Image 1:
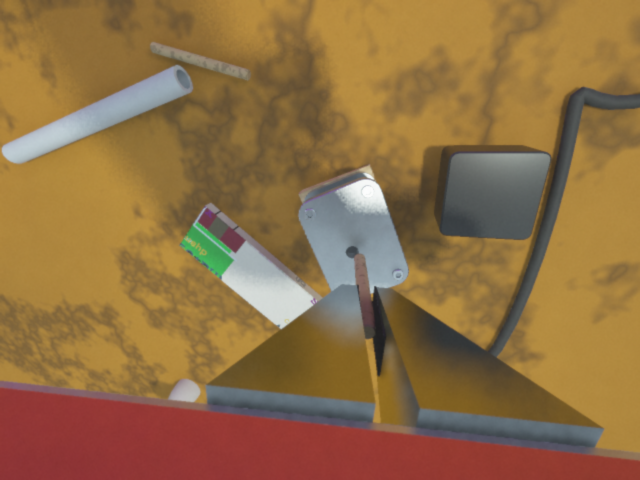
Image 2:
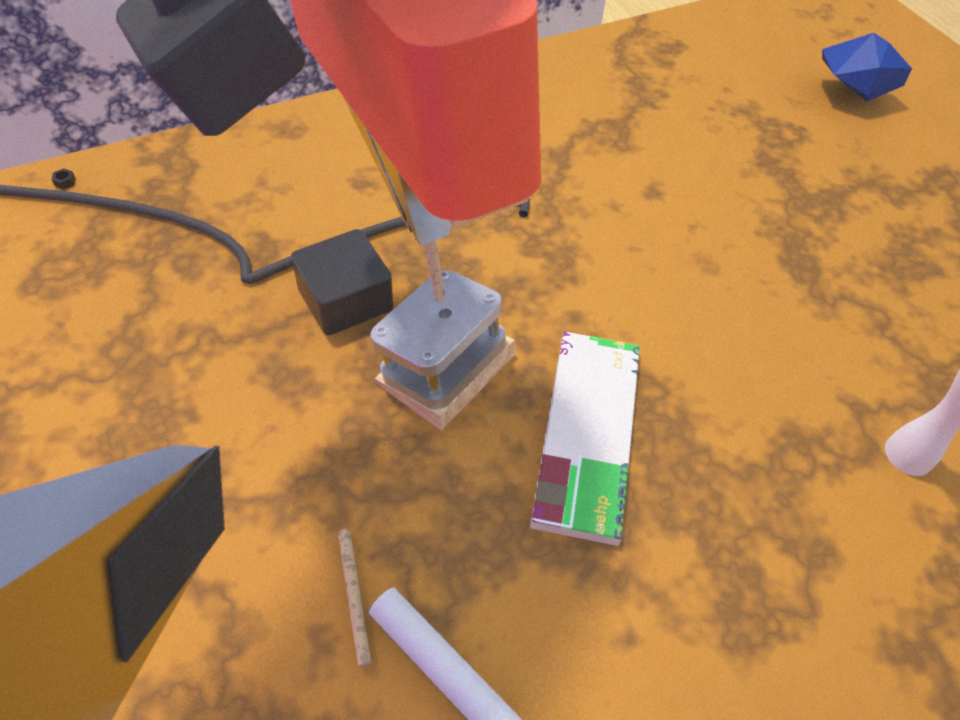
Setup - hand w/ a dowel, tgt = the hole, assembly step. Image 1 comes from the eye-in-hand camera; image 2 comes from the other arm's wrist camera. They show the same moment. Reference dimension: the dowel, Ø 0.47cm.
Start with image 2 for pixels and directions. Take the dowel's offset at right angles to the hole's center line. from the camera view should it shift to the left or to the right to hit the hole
to the right
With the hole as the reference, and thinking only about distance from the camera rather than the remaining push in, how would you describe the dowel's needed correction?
Closer to the camera
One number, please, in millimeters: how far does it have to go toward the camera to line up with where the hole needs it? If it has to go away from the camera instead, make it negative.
+2.6 mm
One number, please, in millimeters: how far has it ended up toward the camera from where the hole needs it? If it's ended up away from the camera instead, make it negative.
-2.6 mm
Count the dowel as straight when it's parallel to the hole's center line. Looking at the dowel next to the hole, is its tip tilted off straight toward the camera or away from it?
Its tip is tilted off away from the camera.
